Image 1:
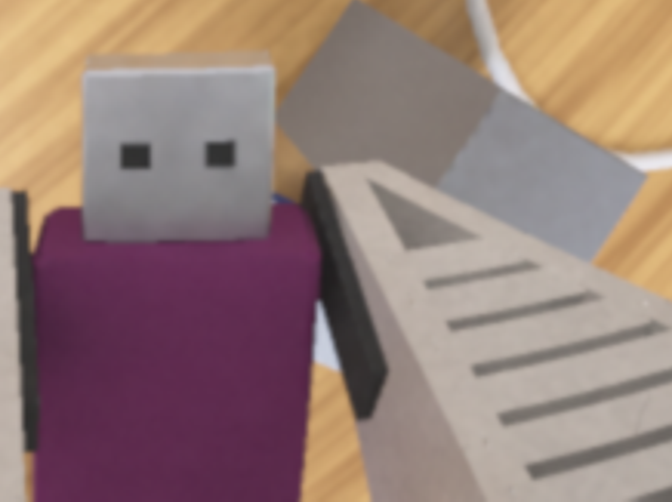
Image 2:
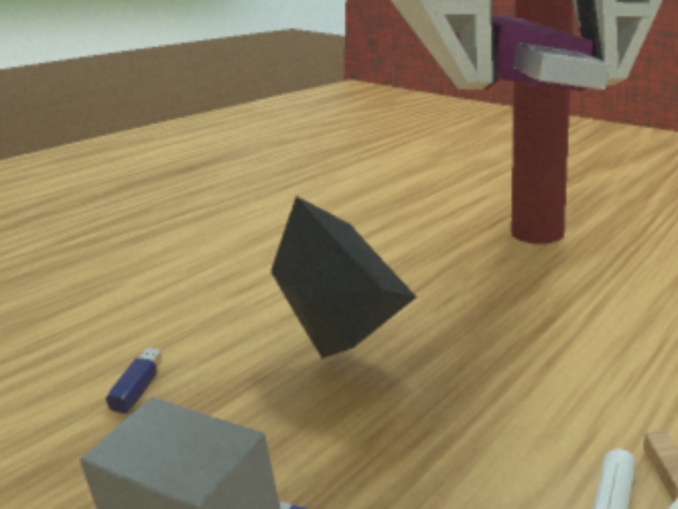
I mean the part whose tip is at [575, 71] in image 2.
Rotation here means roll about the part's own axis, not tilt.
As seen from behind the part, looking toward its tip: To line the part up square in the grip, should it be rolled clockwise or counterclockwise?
Clockwise
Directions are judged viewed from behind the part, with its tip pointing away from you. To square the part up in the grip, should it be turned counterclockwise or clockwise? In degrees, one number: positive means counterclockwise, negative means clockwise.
-9
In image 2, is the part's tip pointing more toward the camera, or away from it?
Toward
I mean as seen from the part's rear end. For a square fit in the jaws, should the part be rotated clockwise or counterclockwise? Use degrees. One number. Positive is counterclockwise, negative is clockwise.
-9
